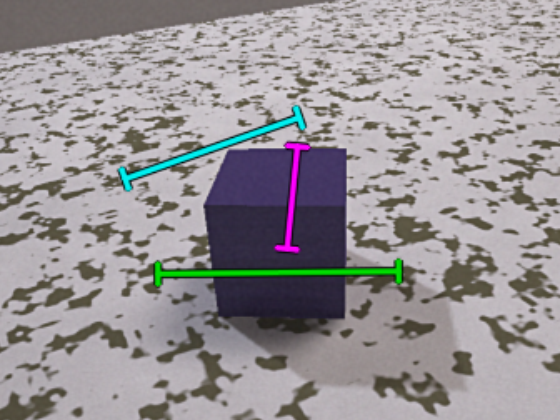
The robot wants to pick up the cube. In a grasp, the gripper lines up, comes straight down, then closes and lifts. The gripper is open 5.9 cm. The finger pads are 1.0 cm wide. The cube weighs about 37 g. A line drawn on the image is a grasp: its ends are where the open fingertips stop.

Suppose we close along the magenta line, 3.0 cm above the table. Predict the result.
It's held firmly, and lifts cleanly.
